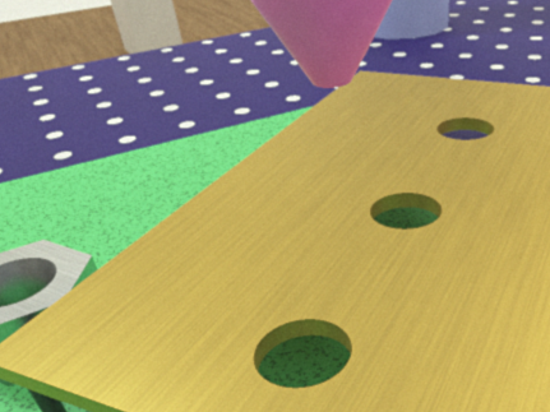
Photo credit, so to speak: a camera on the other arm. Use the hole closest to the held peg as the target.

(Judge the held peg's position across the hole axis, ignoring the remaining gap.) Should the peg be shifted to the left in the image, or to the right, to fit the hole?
It should be shifted to the left.

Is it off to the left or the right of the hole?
right

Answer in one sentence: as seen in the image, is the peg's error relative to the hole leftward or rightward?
Its error is rightward.

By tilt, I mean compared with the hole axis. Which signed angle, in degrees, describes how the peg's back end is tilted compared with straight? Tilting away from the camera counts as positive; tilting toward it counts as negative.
-2°

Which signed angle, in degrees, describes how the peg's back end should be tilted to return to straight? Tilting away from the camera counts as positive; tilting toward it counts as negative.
+2°

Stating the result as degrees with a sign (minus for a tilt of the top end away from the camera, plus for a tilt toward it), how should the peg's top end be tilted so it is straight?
-2°
